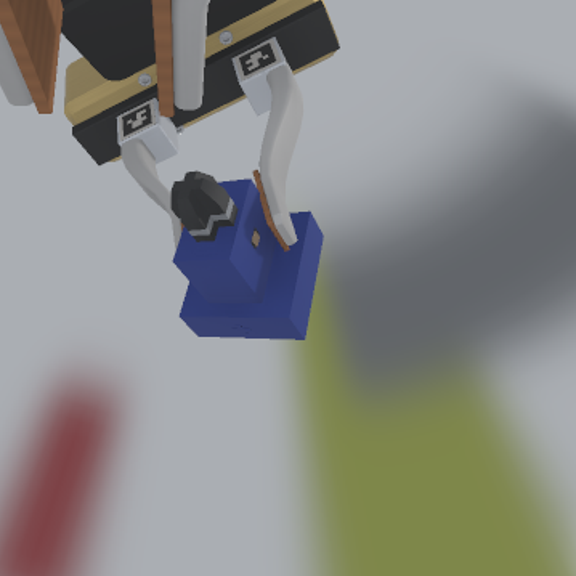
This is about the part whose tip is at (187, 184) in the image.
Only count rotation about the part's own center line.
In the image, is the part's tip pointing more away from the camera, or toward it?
toward
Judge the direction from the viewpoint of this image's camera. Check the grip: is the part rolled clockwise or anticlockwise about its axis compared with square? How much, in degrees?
24.1° clockwise
